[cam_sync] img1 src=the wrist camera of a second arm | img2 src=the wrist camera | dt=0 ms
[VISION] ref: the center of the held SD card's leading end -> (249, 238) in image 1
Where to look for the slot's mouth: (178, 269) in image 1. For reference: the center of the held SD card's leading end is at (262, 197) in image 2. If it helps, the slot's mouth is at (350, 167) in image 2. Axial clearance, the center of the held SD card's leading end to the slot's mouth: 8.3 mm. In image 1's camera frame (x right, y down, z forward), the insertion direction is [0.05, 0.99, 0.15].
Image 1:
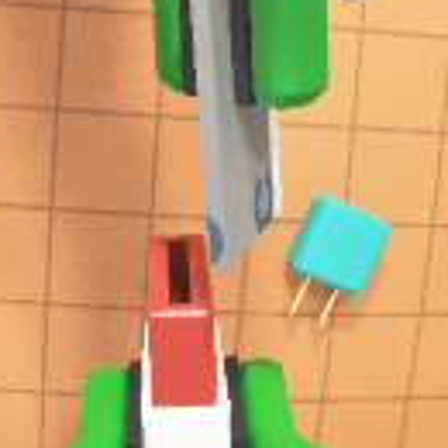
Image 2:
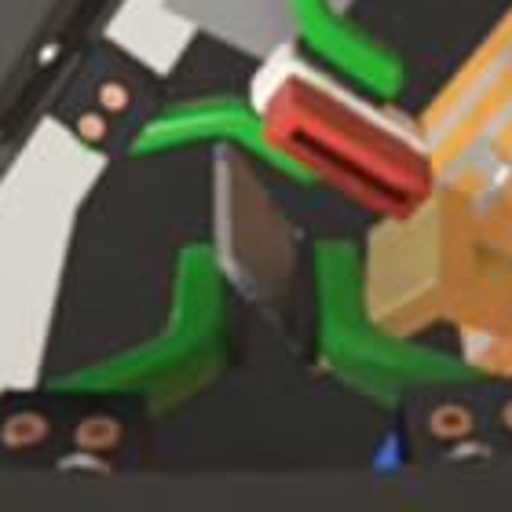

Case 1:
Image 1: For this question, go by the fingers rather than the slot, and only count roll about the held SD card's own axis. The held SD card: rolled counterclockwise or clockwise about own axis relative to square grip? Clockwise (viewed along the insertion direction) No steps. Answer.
counterclockwise
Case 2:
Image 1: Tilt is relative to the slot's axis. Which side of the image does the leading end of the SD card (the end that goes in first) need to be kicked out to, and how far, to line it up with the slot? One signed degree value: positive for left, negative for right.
1.9°
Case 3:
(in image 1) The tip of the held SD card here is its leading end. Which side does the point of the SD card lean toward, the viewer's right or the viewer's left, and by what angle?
The viewer's right, 1.9°
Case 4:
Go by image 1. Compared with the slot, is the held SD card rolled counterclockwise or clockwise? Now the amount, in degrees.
21.9° clockwise
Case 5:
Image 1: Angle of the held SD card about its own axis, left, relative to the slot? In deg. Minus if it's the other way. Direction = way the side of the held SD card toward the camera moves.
21.9
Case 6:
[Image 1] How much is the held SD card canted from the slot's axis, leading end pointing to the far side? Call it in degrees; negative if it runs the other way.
-1.4
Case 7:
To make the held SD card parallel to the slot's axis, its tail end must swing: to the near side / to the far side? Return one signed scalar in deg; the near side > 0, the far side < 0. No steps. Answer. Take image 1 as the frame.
1.4
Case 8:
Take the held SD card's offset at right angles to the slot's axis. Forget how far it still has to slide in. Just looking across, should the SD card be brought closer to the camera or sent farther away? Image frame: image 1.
farther away
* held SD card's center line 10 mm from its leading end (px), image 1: (244, 161)
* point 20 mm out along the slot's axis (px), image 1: (172, 131)
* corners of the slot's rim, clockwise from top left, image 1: (167, 240), (187, 239), (192, 303), (168, 304)
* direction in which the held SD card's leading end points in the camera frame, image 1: [0.08, 0.99, 0.12]
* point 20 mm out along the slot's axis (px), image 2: (363, 233)
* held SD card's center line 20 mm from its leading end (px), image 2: (269, 268)
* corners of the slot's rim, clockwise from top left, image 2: (296, 124), (412, 195), (402, 207), (286, 138)
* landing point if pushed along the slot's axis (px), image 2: (262, 171)
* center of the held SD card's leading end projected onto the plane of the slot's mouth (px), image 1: (250, 299)
